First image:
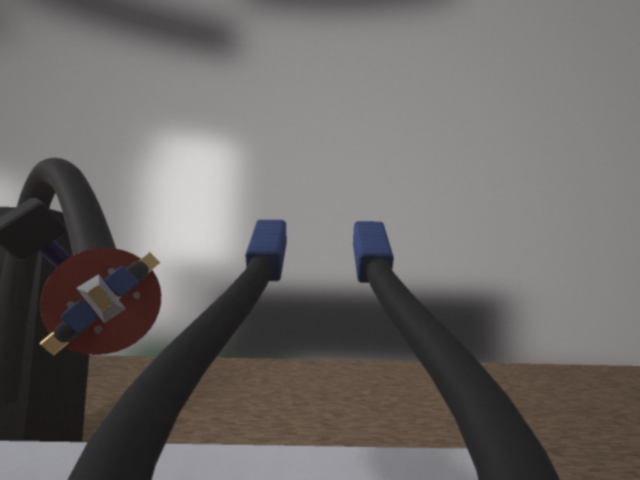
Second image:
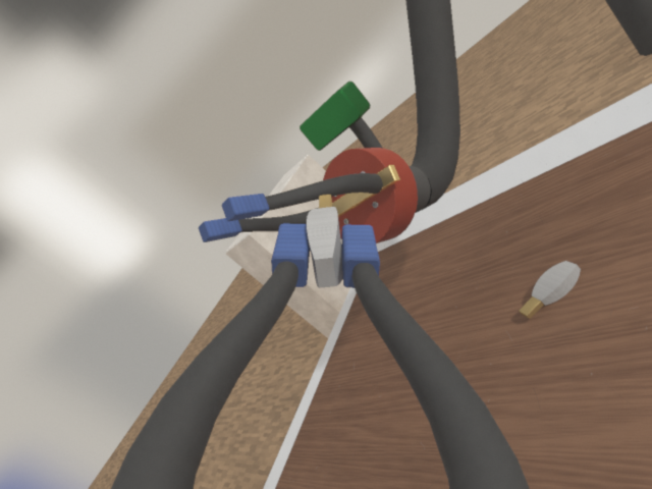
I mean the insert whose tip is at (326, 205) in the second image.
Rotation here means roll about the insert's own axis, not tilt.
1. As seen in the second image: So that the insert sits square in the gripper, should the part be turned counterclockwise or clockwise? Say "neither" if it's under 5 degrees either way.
Clockwise
